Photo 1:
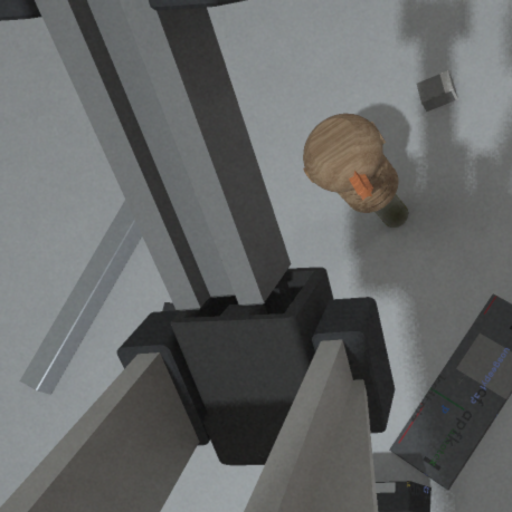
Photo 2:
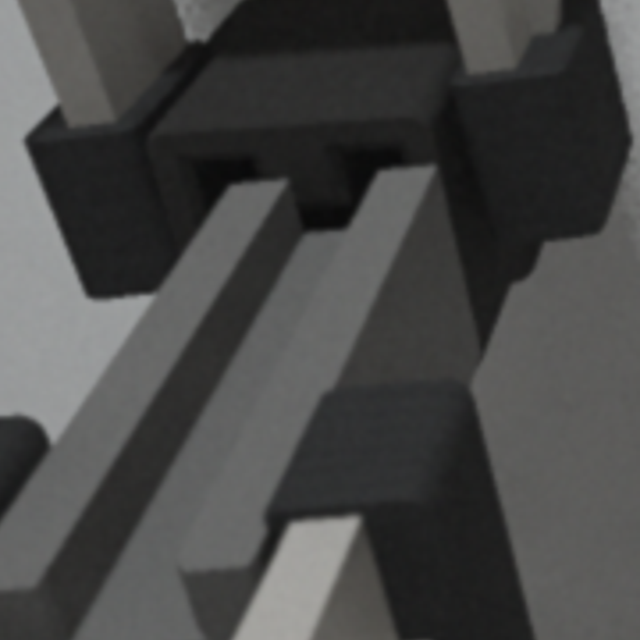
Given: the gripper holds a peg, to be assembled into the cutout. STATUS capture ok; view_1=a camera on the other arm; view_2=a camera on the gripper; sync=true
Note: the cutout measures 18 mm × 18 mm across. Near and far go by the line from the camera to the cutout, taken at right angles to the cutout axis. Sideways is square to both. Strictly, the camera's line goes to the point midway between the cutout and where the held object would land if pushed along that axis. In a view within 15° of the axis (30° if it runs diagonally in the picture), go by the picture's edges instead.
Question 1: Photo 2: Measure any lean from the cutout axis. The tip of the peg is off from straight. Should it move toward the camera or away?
toward

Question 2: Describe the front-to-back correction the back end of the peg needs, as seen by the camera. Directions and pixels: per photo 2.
Leaning away from the camera
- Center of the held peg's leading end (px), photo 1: [237, 288]
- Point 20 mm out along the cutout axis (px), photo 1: [221, 196]

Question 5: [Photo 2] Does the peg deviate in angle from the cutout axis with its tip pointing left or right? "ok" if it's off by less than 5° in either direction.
ok
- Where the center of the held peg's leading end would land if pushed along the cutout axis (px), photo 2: [362, 266]
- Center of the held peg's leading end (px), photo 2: [360, 269]
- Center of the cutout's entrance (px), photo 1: [252, 292]
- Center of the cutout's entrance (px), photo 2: [319, 256]
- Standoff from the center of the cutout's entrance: 0.6 mm
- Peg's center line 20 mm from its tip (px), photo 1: [200, 193]
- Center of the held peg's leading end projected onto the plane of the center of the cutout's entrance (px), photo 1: [238, 291]
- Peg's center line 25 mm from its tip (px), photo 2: [302, 388]
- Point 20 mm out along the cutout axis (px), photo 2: [262, 353]

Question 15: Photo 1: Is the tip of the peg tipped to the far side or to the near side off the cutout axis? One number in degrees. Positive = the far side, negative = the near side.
0
